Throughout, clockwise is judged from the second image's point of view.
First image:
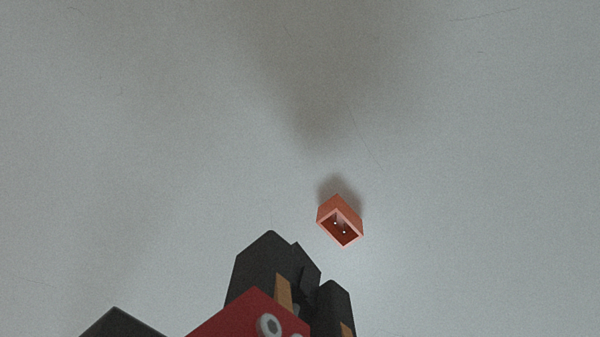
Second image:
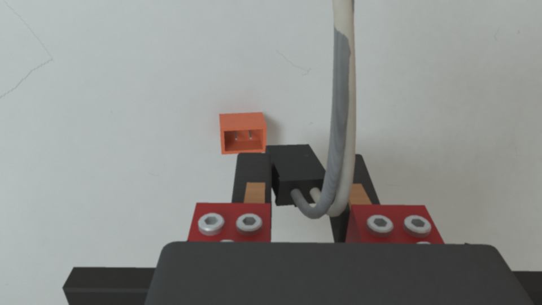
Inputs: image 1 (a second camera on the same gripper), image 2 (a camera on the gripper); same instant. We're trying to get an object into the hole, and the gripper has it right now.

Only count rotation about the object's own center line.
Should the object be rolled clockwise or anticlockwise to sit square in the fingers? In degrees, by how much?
5° anticlockwise
